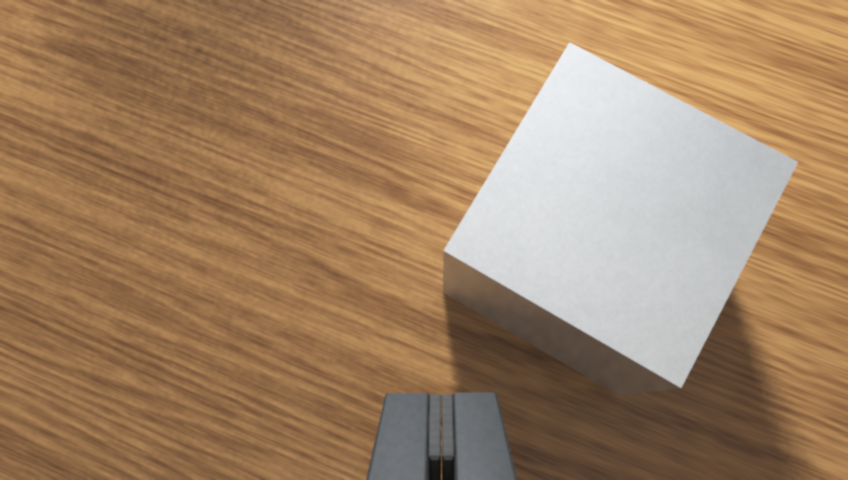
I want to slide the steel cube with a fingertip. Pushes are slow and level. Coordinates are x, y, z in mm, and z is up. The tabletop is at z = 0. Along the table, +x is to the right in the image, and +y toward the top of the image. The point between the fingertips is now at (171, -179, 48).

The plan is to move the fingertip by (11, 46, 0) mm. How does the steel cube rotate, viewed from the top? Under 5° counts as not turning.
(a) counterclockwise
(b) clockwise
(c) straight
b

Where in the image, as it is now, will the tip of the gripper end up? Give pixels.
(493, 212)

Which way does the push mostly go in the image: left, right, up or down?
up

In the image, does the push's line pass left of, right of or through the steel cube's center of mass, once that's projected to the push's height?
Left of it
